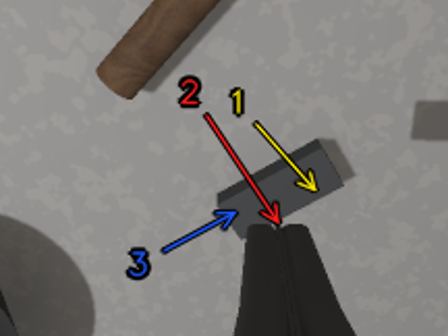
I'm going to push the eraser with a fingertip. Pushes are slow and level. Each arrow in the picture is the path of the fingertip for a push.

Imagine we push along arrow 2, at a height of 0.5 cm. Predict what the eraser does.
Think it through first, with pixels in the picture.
The push goes from (206, 115) to (277, 221).
In the picture, it goes mostly down.
The center of mass is at (278, 189).
The push's line passes left of the center of mass.
Pushing down, left of the center of mass, turns it counterclockwise.
Answer: It slides, and turns counterclockwise by about 60° (seen from above).
